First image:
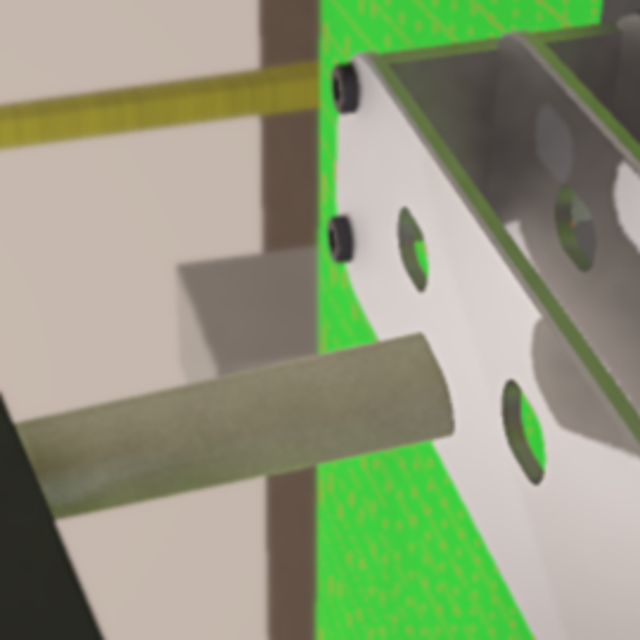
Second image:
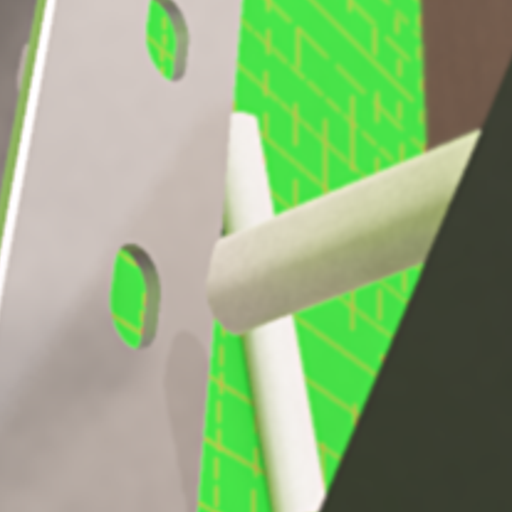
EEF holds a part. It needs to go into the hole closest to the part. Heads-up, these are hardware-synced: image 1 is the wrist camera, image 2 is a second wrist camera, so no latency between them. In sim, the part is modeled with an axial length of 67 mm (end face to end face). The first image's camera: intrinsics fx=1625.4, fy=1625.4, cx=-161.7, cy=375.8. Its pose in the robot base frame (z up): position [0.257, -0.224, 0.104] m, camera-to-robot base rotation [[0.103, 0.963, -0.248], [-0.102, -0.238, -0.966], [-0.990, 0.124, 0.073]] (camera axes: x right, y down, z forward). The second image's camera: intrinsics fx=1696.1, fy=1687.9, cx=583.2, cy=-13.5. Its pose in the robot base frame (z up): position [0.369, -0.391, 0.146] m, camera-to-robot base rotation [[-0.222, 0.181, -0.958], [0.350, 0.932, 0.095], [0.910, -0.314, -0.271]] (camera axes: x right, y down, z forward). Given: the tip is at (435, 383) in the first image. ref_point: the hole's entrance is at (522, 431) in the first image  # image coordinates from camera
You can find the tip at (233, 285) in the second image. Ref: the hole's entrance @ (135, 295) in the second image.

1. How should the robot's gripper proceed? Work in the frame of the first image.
Swing the part's back end 6° toward the top of the picture and 4° toward the viewer, pivoting on its tip. Roll it 8° anticlockwise, as seen from its back end. Move the part 4.9 mm toward the bottom of the picture and 1.9 mm away from the viewer. Then slide it straight in.

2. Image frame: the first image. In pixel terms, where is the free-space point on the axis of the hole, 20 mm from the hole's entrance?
(284, 460)

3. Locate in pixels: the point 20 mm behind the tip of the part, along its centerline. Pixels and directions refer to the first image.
(198, 435)

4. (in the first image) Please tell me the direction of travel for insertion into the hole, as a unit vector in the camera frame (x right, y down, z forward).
[0.99, -0.12, -0.07]

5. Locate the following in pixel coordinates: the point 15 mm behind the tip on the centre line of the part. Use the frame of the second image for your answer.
(362, 233)

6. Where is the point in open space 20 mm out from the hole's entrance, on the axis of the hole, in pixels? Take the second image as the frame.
(324, 236)

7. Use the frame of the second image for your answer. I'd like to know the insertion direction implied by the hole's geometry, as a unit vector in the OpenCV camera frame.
[-0.91, 0.31, 0.27]

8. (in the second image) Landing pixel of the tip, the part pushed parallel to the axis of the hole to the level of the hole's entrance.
(169, 305)

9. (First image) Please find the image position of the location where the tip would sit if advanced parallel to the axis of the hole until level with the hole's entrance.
(521, 373)

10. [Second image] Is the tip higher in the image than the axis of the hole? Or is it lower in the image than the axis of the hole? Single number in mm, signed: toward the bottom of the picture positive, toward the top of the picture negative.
+1.8

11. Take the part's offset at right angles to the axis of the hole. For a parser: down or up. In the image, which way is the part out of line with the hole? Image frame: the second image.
down
